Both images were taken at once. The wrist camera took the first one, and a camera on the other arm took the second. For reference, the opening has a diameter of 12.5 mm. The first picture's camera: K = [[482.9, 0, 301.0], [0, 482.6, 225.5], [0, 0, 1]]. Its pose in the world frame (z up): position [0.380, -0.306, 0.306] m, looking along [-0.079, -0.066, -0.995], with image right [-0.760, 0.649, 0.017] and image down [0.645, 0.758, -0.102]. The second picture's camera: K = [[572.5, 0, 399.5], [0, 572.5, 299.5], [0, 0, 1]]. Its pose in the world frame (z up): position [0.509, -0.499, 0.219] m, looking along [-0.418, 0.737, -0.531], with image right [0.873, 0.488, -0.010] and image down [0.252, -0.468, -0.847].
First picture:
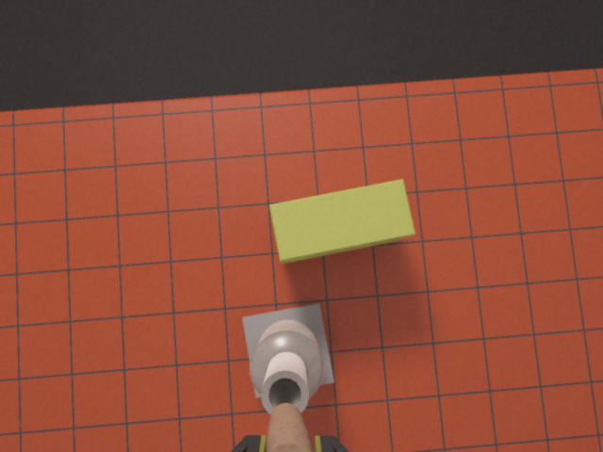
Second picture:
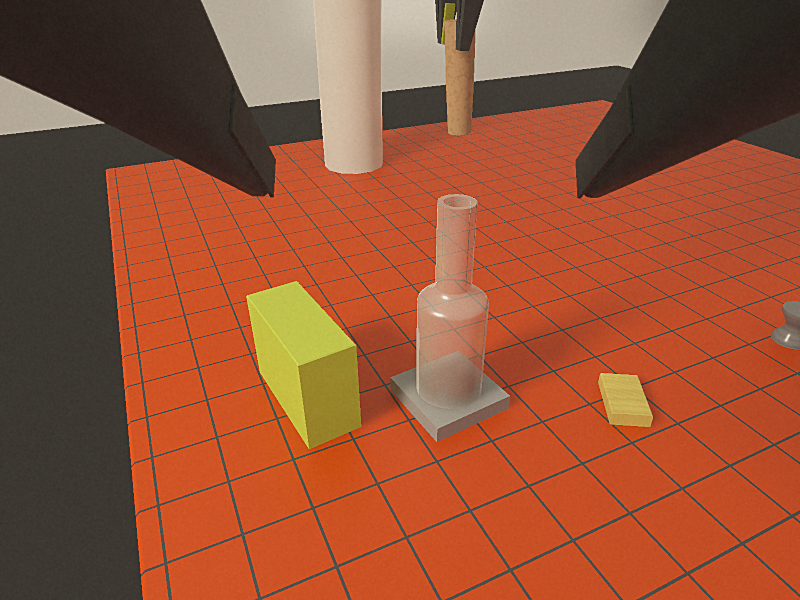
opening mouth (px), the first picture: (285, 395)
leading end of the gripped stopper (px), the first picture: (285, 419)
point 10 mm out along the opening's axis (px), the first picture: (284, 401)
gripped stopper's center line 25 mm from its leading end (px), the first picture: (288, 445)
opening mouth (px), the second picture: (457, 201)
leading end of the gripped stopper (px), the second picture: (459, 132)
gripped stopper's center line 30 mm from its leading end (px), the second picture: (460, 56)
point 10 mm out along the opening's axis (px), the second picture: (458, 180)
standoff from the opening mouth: 31.1 mm
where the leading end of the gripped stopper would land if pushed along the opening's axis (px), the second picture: (456, 200)
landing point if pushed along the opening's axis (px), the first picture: (287, 394)

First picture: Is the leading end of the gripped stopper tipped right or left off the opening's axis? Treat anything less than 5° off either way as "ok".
ok

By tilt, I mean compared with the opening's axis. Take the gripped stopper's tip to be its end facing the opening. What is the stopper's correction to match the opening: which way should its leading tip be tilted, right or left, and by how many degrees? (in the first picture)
Right, 2.3 degrees

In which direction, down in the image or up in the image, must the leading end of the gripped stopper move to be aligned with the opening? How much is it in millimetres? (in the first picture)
down, 0.1 mm

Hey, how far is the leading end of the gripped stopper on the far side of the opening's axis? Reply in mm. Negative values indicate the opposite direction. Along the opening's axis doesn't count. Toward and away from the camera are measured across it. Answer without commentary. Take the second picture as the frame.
0.7

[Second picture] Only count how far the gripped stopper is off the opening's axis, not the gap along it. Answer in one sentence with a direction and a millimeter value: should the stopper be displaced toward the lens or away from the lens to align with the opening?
It should be displaced 0.7 mm toward the lens.

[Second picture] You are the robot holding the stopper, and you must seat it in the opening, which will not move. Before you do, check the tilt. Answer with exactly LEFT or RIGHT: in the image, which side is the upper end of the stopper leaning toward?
LEFT

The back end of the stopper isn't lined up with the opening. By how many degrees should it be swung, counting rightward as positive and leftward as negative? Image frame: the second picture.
+2.3°
